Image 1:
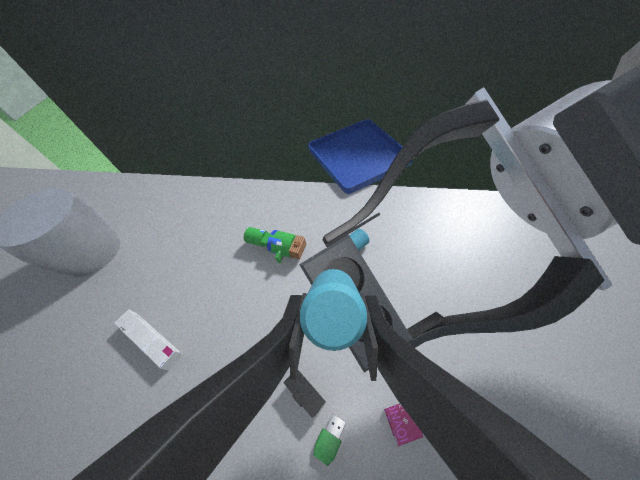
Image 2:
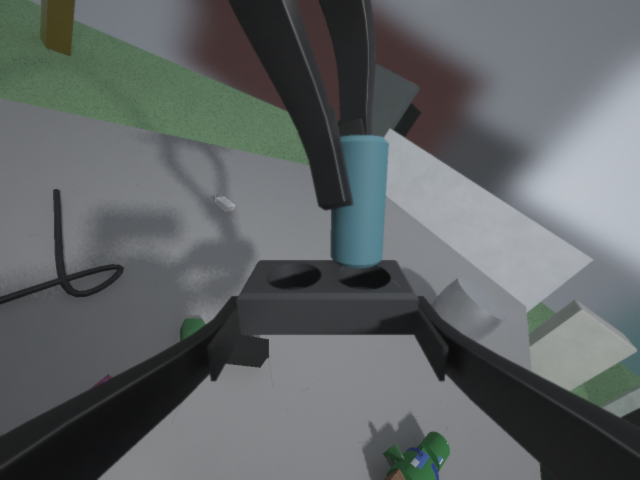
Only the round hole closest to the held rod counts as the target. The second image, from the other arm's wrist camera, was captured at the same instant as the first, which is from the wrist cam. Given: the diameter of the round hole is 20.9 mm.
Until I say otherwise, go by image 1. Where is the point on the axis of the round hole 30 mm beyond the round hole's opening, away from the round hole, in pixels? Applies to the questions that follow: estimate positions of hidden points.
[353, 285]

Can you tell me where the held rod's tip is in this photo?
[333, 290]

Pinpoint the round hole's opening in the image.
[343, 278]

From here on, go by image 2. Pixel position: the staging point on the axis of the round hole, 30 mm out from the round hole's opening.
[366, 197]

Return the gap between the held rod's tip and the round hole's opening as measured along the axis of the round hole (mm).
2.5 mm

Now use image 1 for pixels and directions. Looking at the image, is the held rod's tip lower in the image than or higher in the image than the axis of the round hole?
Lower

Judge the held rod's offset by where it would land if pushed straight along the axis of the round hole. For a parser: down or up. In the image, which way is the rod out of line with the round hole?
down

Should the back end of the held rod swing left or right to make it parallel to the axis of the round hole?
Right

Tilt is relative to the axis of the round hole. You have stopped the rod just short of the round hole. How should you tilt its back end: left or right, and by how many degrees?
Right, 5°

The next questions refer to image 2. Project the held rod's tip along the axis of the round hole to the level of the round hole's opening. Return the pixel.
[355, 266]

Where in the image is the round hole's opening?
[362, 275]

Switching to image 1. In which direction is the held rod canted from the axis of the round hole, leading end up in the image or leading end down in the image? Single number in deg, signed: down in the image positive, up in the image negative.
-3

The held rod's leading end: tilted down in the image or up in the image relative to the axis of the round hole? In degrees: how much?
Up, 3°

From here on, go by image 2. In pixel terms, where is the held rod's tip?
[356, 260]

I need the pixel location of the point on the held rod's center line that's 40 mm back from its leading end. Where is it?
[359, 157]

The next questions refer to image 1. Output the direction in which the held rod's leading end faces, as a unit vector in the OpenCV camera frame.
[0.02, 0.04, 1.00]

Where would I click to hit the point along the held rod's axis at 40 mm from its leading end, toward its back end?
[333, 312]

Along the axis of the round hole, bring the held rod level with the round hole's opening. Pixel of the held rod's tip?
[332, 289]
